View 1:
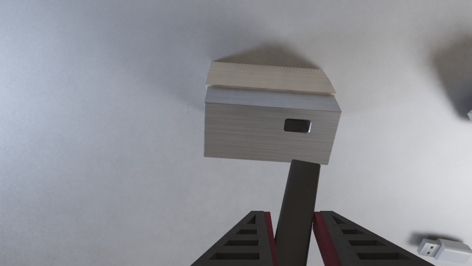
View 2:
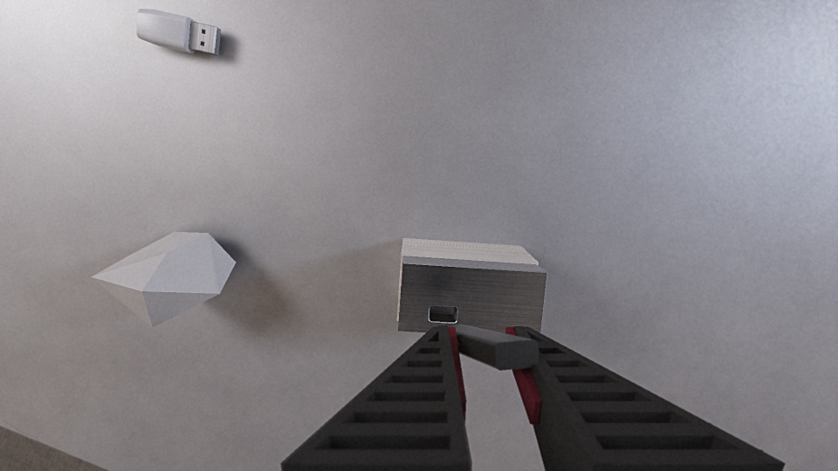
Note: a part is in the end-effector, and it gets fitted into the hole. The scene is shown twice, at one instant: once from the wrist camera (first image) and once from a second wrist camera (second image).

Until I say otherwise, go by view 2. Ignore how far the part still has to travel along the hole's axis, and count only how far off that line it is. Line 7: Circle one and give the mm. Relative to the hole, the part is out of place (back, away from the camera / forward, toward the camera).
Forward, toward the camera, 1.7 mm

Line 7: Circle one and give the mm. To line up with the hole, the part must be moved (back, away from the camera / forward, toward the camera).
Back, away from the camera, 1.7 mm

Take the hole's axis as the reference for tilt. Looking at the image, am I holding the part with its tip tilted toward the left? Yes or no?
Yes

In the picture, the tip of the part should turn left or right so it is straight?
right

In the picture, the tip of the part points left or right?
left

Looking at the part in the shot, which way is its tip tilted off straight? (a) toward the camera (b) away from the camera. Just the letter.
b

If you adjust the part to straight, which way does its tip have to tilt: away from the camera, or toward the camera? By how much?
Toward the camera, 10.9 degrees

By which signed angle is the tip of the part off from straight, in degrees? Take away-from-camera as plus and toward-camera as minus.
+10.9°

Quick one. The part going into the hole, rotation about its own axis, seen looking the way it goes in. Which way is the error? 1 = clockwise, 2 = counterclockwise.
2
